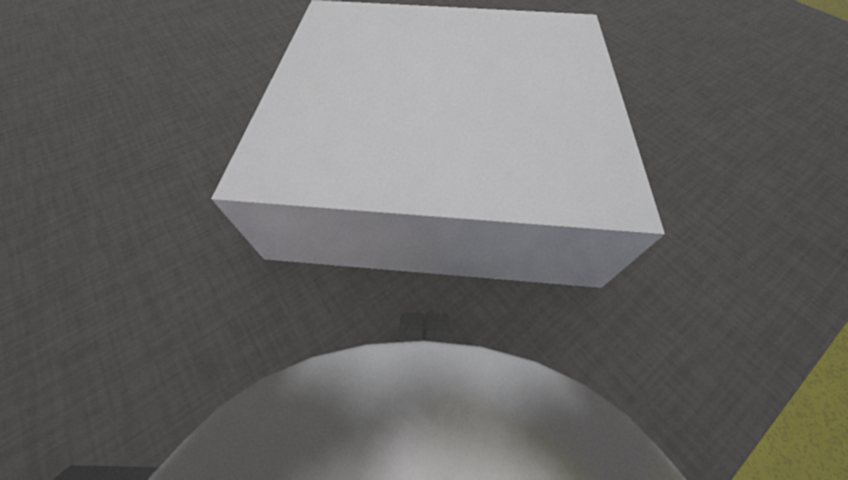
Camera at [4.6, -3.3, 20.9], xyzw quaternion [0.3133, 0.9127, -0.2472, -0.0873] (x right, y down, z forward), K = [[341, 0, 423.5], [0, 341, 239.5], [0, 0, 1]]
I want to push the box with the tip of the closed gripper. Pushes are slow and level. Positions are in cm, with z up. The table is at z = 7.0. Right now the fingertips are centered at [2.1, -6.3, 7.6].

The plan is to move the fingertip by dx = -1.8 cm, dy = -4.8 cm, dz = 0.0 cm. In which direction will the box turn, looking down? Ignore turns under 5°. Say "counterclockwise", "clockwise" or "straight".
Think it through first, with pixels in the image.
The push goes from [424, 323] to [391, 220].
In the image, it goes mostly up.
The center of mass is at [441, 128]. Projected to the push's height, it's at [439, 152].
The push's line passes left of the center of mass.
Pushing up, left of the center of mass, turns it clockwise.
Answer: clockwise
